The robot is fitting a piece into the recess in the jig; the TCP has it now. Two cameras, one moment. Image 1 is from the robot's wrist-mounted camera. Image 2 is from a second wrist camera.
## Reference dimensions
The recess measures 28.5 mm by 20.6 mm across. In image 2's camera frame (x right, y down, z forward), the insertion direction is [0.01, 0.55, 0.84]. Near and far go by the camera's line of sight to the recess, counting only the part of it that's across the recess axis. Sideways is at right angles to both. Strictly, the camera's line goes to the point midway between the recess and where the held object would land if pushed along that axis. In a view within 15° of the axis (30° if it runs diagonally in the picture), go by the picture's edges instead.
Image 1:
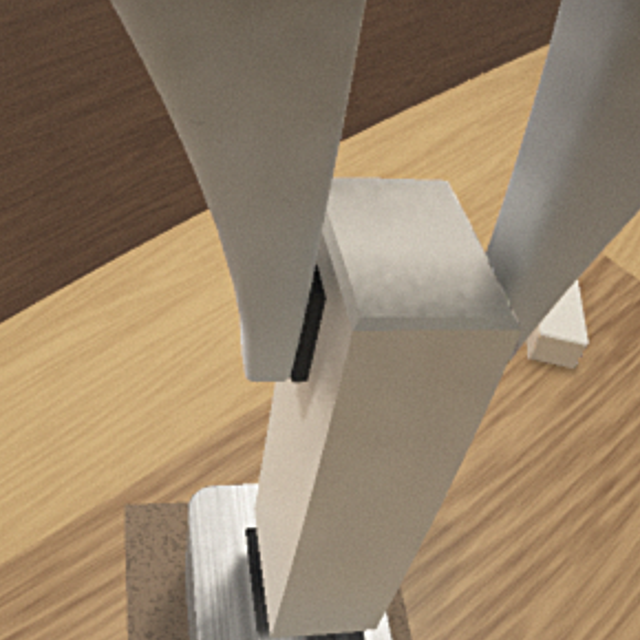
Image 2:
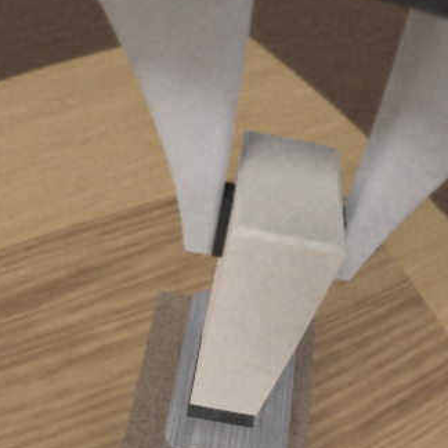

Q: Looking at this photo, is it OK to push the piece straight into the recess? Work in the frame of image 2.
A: Yes. It's lined up and straight, so push it straight in.
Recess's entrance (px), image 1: [304, 587]
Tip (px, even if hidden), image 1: [312, 570]
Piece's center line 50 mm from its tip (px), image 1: [367, 394]
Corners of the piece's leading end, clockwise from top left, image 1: [259, 515], [346, 511], [368, 627], [274, 634]
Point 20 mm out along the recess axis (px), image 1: [321, 534]
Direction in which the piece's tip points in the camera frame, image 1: [0.00, 0.63, 0.77]
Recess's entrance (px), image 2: [226, 379]
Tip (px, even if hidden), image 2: [229, 369]
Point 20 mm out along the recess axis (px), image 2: [237, 350]
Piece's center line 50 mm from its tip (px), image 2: [263, 271]
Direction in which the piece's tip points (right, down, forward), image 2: [0.01, 0.55, 0.84]
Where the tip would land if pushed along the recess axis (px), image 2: [225, 379]
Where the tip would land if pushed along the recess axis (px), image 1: [306, 588]
